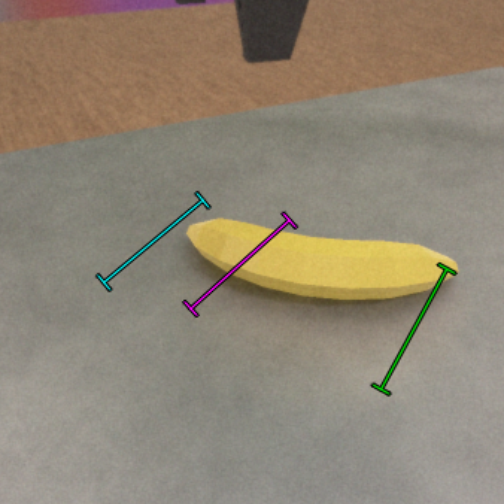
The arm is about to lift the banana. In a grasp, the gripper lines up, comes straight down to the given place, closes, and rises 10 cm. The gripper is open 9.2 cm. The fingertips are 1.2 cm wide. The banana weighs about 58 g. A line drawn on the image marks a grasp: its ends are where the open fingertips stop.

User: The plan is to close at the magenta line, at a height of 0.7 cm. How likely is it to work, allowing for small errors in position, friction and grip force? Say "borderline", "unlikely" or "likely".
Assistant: likely
